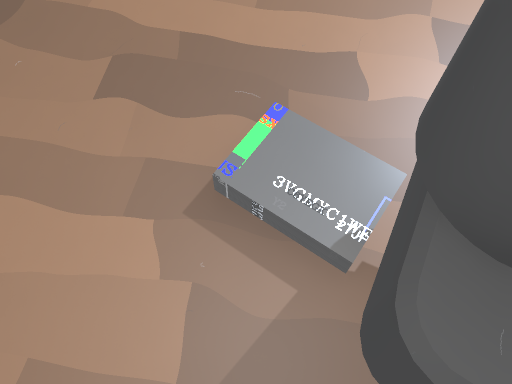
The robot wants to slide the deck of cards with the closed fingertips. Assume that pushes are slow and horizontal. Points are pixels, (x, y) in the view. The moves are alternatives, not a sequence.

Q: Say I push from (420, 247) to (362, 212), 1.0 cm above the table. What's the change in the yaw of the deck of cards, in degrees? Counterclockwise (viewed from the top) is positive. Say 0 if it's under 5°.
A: 0

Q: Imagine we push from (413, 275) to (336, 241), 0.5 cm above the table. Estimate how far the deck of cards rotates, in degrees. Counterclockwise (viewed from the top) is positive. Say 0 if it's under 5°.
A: -8

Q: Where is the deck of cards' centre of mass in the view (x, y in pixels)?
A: (308, 182)

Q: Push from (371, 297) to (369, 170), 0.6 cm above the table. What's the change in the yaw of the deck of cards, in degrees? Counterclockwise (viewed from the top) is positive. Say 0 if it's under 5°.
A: 21

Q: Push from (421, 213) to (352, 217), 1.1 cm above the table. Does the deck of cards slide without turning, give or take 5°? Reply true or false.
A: false

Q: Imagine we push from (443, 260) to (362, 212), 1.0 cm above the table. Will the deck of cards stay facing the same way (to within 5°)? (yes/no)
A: yes

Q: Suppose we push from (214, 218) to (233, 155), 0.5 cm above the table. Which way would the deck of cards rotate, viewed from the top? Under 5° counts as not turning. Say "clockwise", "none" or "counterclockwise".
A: clockwise

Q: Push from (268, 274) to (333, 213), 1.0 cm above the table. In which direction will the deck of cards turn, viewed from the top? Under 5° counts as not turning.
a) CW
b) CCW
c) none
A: b

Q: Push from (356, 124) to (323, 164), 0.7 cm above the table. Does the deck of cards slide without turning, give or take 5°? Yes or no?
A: Yes
